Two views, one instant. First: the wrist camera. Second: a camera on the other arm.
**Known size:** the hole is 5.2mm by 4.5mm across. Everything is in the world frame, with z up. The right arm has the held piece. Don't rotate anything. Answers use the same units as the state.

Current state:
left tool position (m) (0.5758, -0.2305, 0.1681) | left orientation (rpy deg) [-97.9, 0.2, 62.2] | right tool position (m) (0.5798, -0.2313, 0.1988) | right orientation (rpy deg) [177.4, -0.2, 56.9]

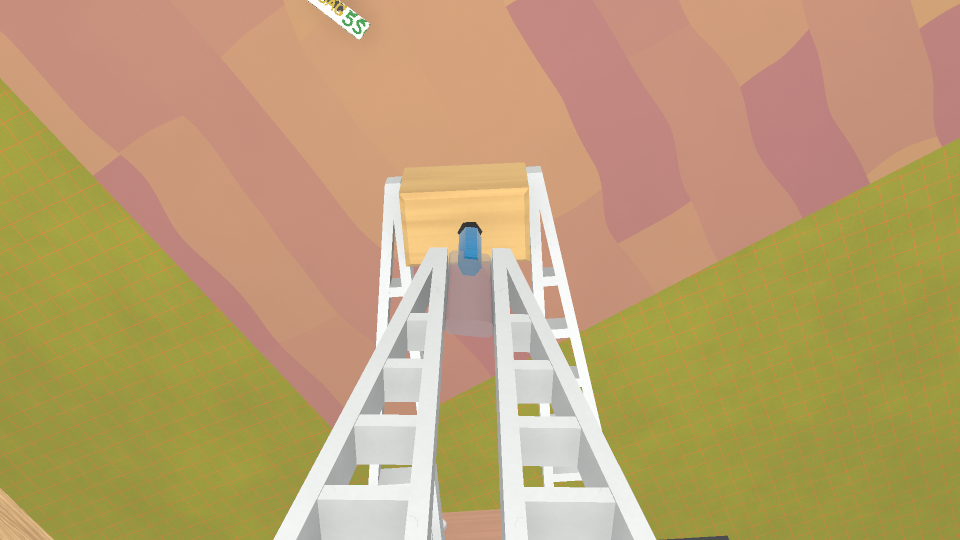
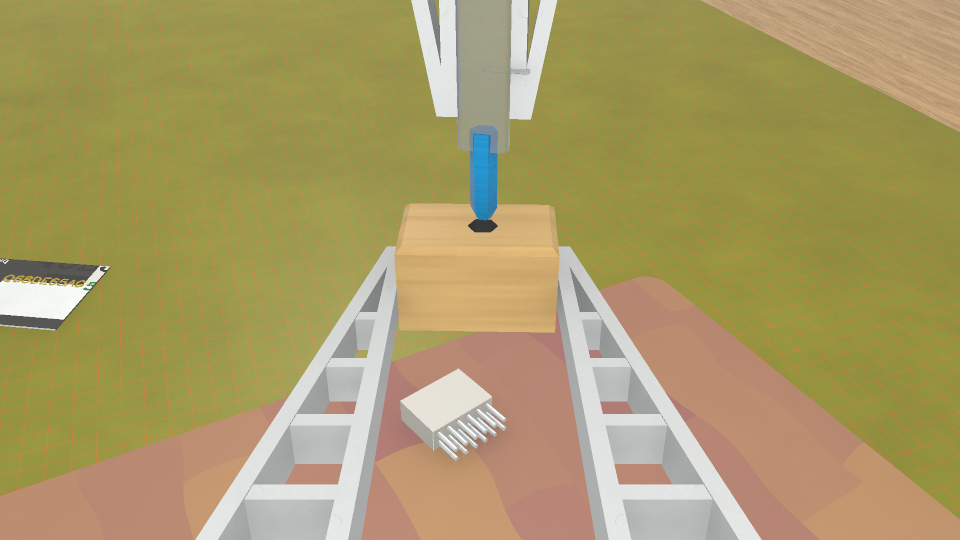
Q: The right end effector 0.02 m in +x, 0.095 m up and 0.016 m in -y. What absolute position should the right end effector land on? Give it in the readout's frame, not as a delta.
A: (0.5998, -0.2473, 0.2938)
